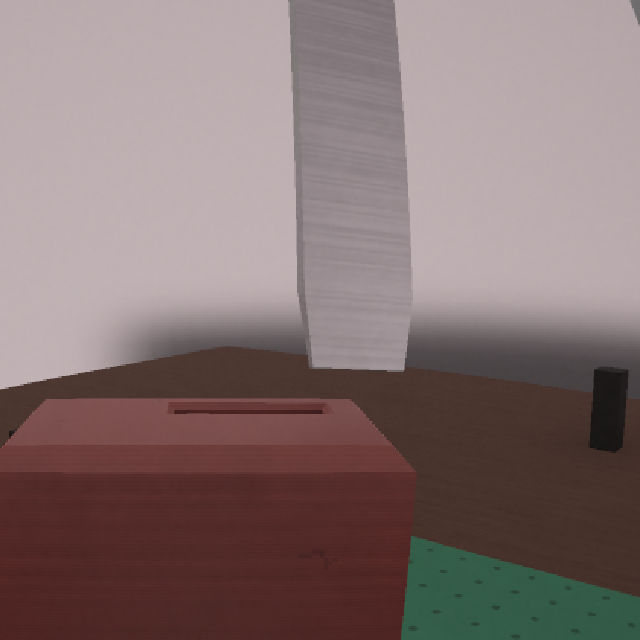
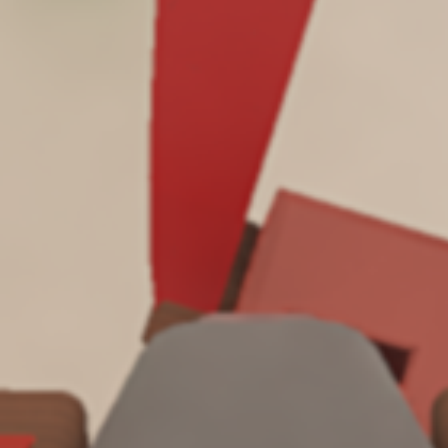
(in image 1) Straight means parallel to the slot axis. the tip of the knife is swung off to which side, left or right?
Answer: right
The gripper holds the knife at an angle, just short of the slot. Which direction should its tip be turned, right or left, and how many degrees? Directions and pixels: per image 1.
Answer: Left, 2.0 degrees
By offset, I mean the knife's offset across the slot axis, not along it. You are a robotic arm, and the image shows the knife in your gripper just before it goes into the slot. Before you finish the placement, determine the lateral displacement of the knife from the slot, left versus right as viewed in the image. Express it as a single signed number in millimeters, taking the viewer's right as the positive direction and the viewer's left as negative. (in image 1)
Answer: +11.3 mm
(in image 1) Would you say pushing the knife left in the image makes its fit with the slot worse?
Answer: No
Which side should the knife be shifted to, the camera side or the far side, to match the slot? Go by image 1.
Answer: The camera side, 1.7 mm.
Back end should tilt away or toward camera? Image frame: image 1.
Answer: toward
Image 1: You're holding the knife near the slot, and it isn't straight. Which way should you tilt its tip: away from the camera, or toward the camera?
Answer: away
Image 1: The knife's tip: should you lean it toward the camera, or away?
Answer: away
